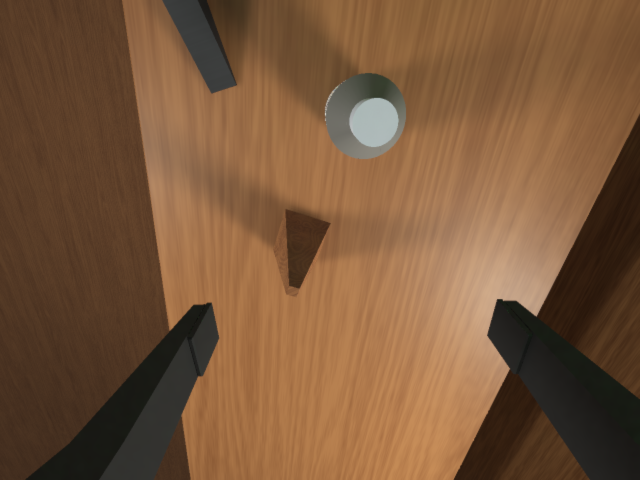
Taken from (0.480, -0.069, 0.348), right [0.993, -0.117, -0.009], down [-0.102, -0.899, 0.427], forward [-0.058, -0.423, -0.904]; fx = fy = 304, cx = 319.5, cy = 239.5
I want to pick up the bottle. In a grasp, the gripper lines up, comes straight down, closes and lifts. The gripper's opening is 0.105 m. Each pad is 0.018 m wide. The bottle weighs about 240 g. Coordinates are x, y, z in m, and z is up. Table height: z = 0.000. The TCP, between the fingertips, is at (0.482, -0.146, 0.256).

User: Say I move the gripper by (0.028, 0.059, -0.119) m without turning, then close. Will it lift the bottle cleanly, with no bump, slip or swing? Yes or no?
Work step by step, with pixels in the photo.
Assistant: Open fingertips: (291, 123) and (453, 119)
Their height above the table: 0.136 m
Way in: clear.
The fingers overlap it by 0.013 m from their tips.
Width at the pads: 0.027 m
Once gripped, the pads press on it head-on.
Weight: about 240 g
Center of mass: (359, 115), 0.000 m horizontally from the middle of where it's gripped
The pads can hold that.
Answer: Yes
